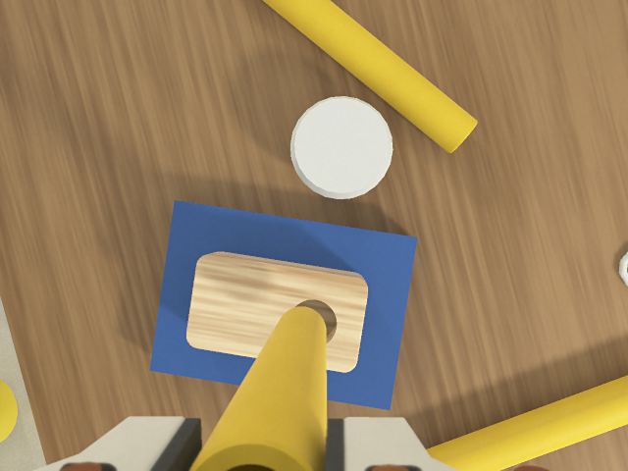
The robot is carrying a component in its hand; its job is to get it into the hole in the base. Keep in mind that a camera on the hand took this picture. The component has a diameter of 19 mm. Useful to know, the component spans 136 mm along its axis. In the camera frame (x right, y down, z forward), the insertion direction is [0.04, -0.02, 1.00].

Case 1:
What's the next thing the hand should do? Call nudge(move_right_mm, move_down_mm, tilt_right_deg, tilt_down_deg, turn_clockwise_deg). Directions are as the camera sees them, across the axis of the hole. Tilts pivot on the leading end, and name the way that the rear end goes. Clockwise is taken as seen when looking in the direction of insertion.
nudge(3.5, 0.4, -1, 2, 0)
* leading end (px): [301, 331]
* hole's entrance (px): [312, 323]
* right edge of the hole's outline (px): [336, 324]
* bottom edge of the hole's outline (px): [312, 348]
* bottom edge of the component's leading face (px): [301, 356]
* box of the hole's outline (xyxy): [288, 299, 336, 348]
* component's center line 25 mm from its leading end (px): [298, 343]
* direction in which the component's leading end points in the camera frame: [0.02, 0.01, 1.00]

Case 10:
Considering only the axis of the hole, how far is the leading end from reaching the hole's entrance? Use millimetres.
Can't tell exactly when looking along the axis: probably 0 to 23 mm. A side view would help.
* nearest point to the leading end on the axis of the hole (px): [310, 332]
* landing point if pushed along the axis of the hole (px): [304, 322]
